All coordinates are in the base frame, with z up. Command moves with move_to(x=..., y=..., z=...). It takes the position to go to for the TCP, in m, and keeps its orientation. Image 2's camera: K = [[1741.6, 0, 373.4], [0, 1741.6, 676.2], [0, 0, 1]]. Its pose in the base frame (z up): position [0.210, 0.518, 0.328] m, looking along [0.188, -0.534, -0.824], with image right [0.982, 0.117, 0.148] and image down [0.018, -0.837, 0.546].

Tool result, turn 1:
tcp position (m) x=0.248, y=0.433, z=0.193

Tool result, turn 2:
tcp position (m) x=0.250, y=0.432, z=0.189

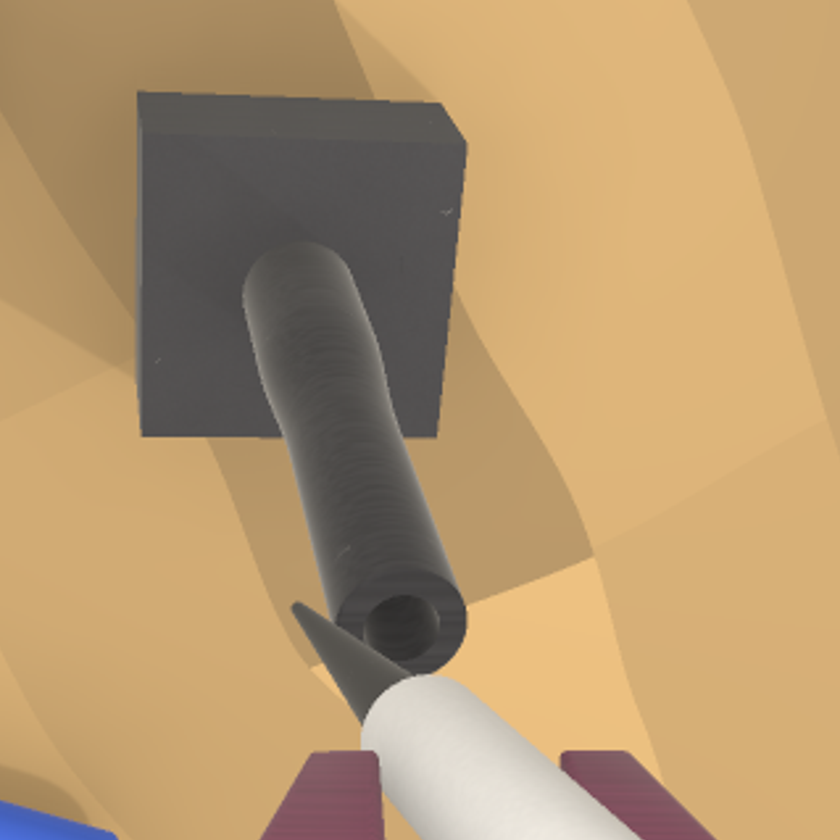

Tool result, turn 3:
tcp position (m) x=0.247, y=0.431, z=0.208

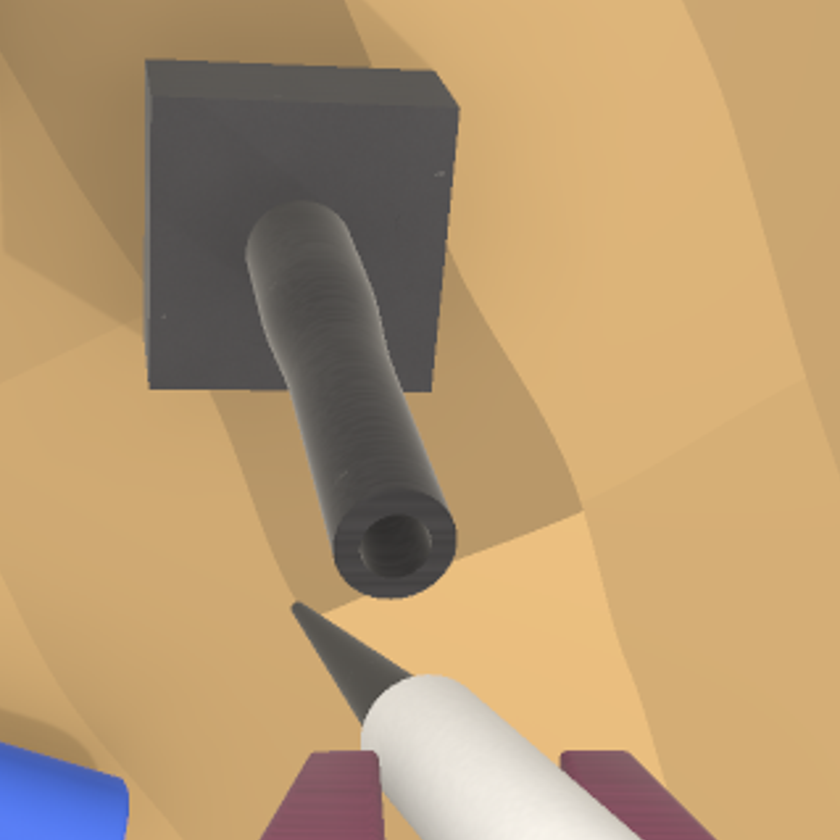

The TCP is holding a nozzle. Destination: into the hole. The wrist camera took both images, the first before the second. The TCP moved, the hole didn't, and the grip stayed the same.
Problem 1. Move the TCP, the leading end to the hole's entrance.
move_to(x=0.262, y=0.429, z=0.189)
